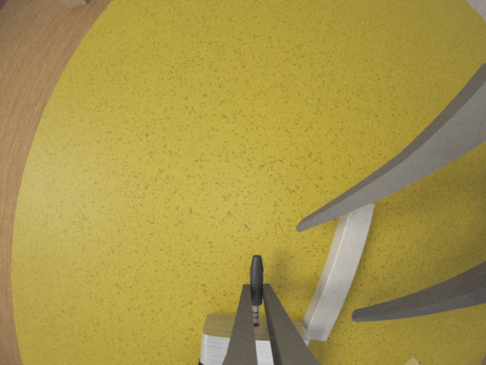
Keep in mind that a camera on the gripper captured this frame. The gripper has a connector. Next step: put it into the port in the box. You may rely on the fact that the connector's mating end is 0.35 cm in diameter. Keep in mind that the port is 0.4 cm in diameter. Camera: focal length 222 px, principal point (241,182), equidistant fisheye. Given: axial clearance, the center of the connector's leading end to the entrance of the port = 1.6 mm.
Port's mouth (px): (254,324)
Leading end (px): (255,322)
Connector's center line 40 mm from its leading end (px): (256,260)
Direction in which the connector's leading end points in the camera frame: [0.00, 1.00, 0.00]
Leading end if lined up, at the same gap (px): (254,322)
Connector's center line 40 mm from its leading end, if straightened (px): (265,258)
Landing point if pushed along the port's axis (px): (255,324)
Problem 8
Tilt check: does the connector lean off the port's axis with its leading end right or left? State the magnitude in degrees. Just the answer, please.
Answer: Right, 6.3 degrees
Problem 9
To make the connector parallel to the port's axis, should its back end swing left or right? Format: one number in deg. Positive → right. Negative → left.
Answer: +6.3
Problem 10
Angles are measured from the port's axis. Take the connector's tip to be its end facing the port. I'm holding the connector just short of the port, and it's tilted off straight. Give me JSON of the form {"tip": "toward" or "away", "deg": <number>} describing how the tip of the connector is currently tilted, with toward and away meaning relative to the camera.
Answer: {"tip": "away", "deg": 7.2}
